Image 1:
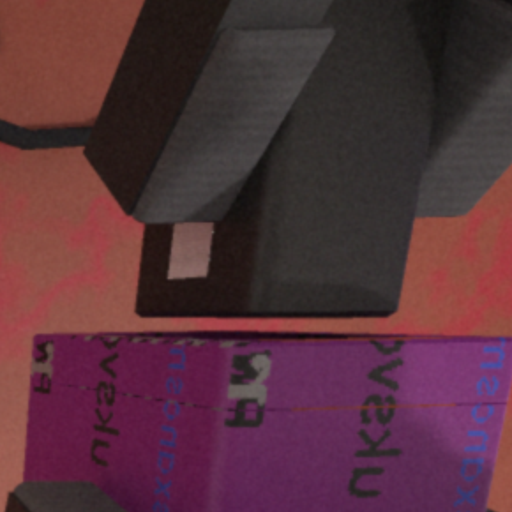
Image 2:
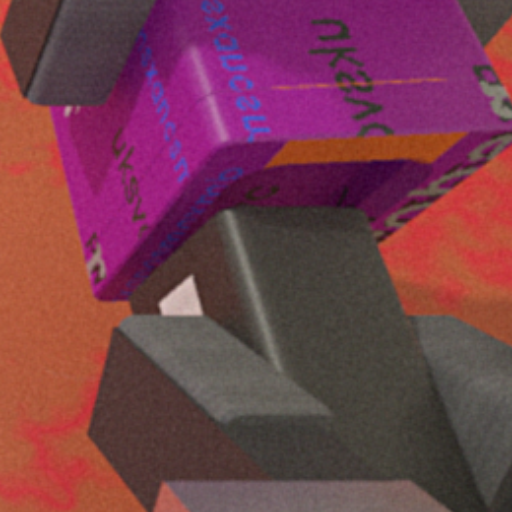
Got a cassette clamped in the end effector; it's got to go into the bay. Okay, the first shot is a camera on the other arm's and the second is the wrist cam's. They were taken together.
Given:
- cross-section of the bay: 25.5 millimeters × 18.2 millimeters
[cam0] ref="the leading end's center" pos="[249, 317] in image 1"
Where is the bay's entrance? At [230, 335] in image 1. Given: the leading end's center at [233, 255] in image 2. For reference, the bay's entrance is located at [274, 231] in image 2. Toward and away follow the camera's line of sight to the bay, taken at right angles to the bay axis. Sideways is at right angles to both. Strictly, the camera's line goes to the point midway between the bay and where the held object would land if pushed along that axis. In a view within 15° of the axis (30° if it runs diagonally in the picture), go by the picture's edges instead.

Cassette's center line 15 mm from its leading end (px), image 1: [267, 193]
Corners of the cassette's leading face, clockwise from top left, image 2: [128, 296], [225, 204], [362, 206], [240, 297]
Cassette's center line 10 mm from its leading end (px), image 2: [256, 327]
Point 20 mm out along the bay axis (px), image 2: [327, 381]
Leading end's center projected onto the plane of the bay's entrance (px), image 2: [229, 242]
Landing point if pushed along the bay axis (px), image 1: [247, 333]

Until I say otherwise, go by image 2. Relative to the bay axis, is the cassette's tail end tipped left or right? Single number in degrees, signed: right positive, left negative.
-0.5

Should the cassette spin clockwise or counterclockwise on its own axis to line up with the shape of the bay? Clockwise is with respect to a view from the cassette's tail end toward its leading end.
Counterclockwise

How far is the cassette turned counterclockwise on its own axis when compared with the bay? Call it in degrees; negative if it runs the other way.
-4.8

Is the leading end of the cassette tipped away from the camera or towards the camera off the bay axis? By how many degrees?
0.6 degrees away

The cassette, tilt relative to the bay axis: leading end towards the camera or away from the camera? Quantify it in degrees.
0.6 degrees away

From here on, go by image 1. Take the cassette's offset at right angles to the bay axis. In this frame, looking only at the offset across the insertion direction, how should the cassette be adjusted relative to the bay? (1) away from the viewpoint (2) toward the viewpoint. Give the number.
2
